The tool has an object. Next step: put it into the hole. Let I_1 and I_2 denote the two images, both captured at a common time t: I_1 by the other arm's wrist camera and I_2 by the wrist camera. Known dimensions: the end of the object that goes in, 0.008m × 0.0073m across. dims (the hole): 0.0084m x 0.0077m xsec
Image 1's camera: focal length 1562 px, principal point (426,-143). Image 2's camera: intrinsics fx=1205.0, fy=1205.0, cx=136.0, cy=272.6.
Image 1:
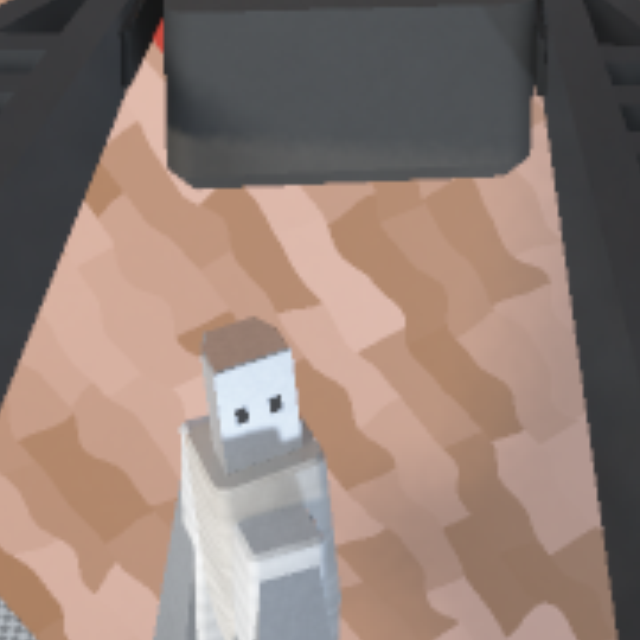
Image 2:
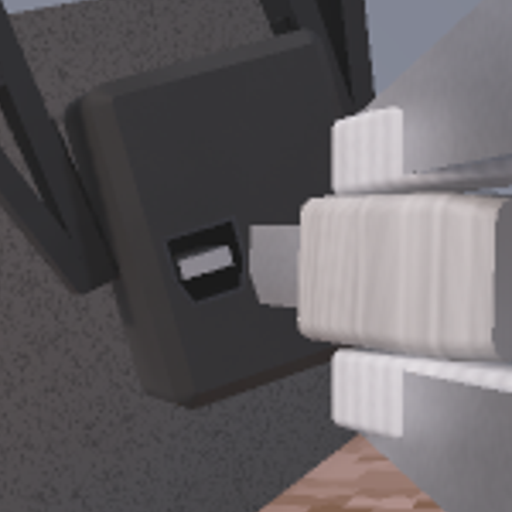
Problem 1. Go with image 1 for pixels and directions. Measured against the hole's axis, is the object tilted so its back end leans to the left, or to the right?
Right

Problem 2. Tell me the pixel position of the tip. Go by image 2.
(285,264)

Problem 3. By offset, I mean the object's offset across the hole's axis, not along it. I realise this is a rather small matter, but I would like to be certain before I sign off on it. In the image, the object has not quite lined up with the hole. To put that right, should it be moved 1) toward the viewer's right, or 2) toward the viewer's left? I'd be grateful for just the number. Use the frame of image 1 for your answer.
1

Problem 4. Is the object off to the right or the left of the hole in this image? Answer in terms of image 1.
The left

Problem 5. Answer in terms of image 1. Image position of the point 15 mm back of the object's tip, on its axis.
(256,466)

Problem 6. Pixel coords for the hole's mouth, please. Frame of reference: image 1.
(256,90)

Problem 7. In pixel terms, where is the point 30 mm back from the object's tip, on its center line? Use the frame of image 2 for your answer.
(496,276)

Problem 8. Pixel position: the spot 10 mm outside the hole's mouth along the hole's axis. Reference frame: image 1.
(256,187)

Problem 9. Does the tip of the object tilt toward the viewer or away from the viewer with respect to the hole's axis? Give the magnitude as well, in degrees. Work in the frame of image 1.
Toward, 4°

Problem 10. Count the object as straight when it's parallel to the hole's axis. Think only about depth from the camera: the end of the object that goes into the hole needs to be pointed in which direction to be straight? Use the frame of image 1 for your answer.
Away from the camera

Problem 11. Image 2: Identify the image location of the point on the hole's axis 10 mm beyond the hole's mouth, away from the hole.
(239,262)

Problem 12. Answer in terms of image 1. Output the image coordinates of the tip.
(240,341)

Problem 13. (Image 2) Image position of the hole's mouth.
(208,262)

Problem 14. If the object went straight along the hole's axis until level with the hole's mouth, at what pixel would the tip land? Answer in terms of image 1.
(237,92)

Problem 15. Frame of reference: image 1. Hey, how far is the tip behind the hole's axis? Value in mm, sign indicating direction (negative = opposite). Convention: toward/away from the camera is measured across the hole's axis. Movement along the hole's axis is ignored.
0

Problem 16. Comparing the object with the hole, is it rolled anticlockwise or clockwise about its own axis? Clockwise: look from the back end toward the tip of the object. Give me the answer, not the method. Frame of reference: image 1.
Clockwise

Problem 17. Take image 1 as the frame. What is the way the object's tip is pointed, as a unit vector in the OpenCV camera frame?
[-0.07, -0.95, -0.31]

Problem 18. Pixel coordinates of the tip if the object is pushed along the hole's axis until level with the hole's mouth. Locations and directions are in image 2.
(194,266)

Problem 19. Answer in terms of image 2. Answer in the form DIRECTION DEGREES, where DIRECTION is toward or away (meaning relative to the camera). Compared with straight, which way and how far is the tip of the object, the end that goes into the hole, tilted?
toward 6

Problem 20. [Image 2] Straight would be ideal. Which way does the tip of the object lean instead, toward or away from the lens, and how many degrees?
Toward the lens, 6°

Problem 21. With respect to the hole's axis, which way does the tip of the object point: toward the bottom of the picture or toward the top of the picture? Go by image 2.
Up

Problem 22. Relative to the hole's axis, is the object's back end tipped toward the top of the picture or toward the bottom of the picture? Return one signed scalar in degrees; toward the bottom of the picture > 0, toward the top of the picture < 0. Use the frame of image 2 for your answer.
2
